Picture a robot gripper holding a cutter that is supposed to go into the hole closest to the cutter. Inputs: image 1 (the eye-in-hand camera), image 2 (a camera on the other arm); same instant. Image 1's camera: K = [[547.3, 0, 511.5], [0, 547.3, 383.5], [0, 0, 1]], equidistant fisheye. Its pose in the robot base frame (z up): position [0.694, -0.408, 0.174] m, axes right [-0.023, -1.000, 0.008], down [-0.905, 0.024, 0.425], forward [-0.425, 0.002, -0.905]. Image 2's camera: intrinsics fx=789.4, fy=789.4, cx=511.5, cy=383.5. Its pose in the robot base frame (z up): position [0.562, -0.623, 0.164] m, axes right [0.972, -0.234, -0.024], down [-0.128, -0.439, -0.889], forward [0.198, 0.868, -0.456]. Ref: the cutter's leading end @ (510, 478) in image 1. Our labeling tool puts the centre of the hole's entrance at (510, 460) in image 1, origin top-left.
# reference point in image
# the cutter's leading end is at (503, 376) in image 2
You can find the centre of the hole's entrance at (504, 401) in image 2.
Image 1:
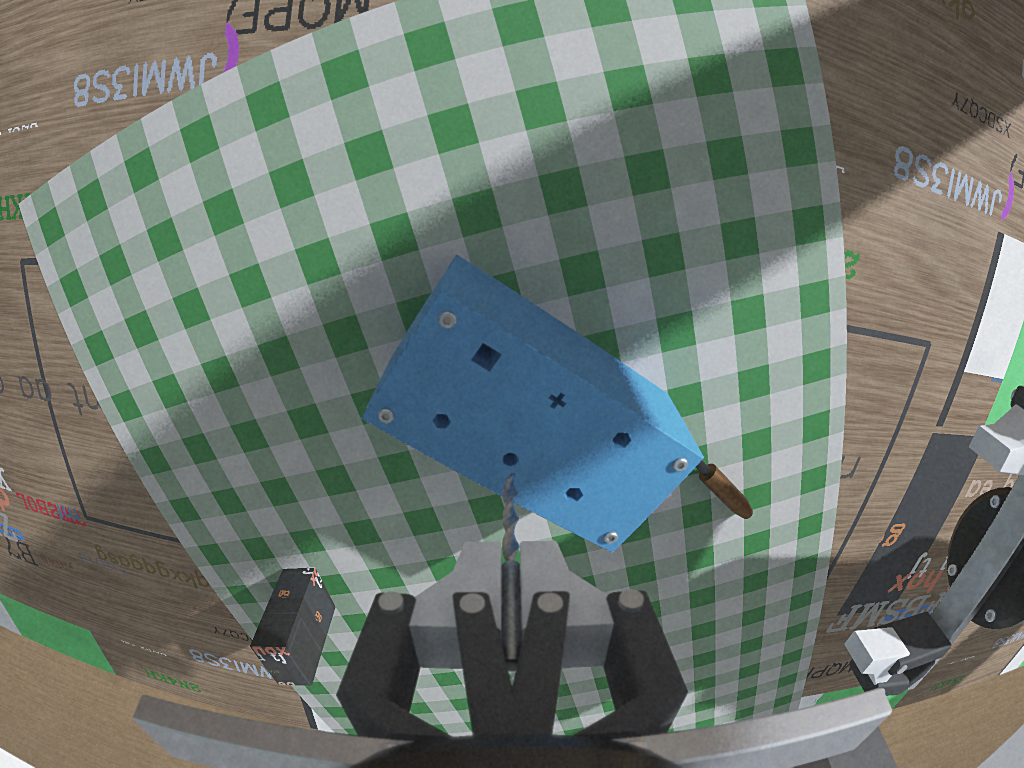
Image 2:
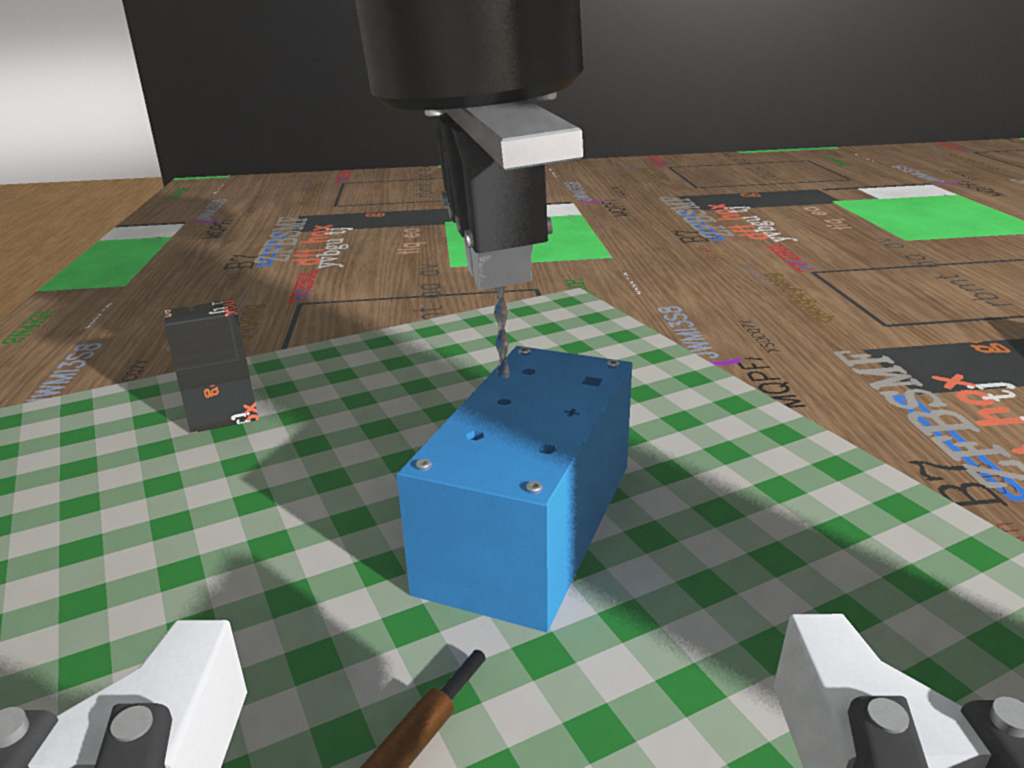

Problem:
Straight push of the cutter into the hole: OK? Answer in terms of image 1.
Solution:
Yes. It's lined up and straight, so push it straight in.
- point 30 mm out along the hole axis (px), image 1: (511, 528)
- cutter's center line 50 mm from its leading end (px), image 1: (511, 622)
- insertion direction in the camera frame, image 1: [-0.01, -0.43, 0.91]
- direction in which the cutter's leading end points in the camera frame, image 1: [-0.01, -0.43, 0.90]
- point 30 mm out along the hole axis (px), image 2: (501, 313)
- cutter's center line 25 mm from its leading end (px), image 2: (500, 302)
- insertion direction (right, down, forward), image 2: [0.02, 0.89, 0.46]
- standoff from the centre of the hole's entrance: 8.8 mm
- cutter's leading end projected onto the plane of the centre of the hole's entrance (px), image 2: (503, 401)
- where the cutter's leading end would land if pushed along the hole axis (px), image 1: (510, 460)
